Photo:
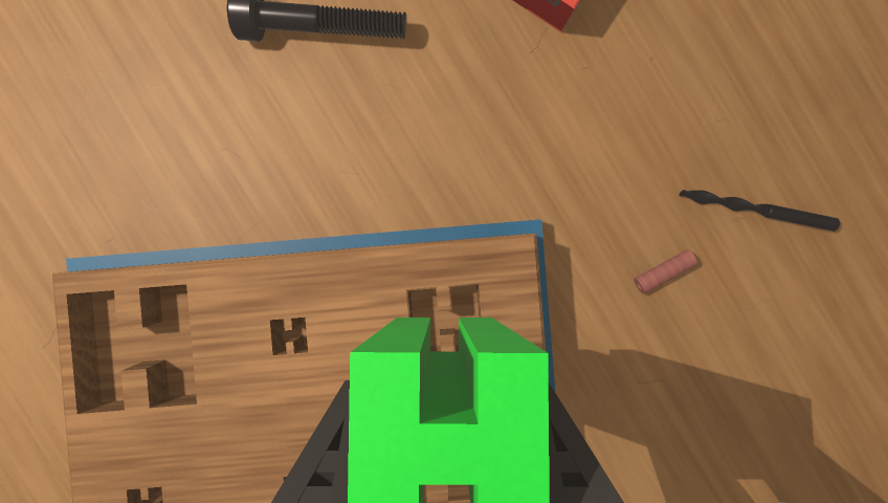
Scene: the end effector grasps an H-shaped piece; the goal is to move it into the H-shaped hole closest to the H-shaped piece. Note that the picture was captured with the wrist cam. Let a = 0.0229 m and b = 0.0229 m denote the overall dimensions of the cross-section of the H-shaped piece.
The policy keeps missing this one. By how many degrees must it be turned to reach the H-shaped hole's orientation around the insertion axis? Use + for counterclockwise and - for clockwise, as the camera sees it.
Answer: 5°
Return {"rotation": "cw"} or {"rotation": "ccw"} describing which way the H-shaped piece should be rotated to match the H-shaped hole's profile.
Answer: {"rotation": "ccw"}
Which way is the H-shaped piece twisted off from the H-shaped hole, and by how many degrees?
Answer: Clockwise, 5°
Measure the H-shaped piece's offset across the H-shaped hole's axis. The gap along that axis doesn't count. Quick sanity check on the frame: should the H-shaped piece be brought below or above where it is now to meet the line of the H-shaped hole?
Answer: Above
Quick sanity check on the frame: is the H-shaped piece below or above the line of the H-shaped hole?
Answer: Below
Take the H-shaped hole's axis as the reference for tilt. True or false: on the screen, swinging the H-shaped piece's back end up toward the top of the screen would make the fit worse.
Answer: True
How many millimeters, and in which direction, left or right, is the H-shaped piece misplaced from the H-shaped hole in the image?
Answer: 1 mm, left
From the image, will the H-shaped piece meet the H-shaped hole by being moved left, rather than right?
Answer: No
